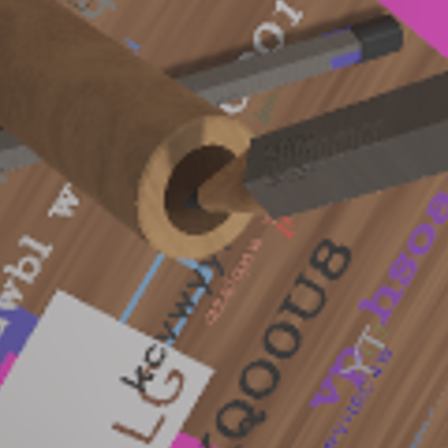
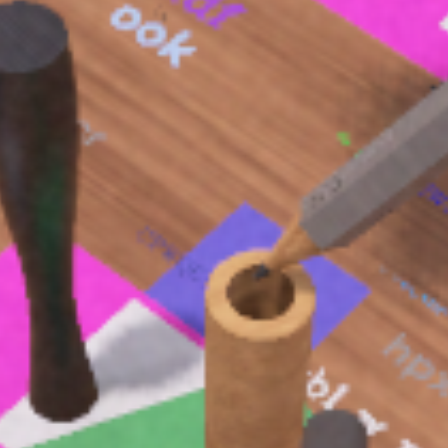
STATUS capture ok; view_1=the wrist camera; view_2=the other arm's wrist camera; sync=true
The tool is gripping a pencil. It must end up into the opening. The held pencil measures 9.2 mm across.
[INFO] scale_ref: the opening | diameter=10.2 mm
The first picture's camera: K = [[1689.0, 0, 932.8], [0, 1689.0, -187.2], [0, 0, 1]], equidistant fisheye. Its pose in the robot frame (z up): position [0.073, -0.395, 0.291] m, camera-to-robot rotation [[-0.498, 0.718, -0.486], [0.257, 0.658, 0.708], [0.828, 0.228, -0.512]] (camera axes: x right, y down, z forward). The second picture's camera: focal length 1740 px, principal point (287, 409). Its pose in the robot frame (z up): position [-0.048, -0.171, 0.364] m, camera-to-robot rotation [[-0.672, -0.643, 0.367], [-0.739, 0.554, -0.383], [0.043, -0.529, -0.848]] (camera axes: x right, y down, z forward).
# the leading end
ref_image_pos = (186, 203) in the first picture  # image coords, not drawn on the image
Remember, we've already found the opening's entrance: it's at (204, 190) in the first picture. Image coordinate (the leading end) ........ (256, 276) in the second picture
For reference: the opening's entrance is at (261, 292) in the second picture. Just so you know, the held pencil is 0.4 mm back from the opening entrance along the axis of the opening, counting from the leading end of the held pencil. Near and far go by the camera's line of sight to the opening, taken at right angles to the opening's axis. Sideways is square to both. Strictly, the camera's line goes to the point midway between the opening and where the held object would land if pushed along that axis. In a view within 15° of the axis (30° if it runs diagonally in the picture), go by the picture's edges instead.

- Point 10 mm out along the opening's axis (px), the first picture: (259, 227)
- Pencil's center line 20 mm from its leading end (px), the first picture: (295, 170)
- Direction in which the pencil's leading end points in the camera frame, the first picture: [-0.82, 0.32, 0.47]
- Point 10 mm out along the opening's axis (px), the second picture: (263, 251)
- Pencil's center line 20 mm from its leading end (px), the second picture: (334, 215)
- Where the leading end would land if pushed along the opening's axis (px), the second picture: (256, 278)
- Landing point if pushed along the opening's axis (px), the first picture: (184, 202)

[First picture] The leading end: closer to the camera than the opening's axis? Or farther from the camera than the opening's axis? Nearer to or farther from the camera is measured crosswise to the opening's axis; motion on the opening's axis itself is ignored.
Closer

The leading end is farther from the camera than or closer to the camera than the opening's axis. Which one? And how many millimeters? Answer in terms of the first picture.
1 mm closer

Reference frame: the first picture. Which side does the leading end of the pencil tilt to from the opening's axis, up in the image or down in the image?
Down

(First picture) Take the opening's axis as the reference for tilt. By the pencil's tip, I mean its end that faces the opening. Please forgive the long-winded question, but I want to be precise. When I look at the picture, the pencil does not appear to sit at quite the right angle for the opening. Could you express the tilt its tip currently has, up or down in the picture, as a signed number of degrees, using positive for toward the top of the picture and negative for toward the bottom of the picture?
-26°

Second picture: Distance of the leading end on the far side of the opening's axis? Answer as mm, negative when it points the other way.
+3
